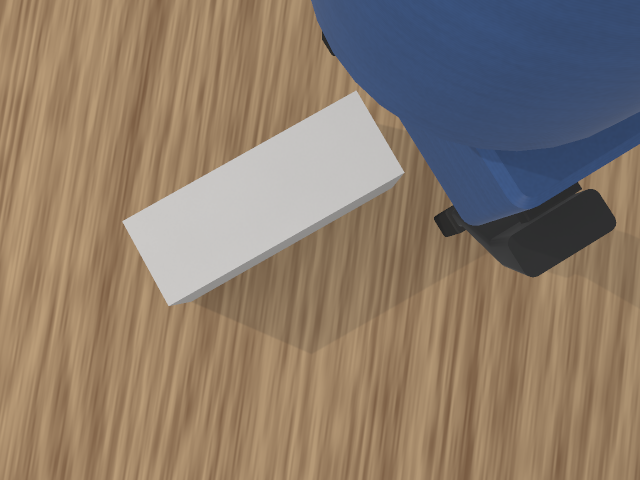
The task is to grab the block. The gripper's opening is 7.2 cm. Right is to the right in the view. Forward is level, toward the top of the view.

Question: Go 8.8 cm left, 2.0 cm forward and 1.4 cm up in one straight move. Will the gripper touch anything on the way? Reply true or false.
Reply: true
